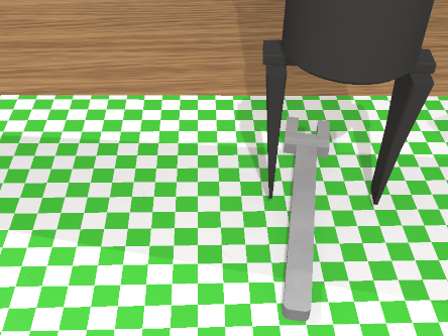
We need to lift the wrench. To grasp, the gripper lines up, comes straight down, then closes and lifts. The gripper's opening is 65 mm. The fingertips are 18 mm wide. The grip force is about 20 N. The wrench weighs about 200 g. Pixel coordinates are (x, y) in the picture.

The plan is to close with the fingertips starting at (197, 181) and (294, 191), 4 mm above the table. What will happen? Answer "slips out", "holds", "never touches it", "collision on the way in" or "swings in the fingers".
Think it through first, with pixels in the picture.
Way in: a finger hits the wrench at (297, 193).
Answer: collision on the way in
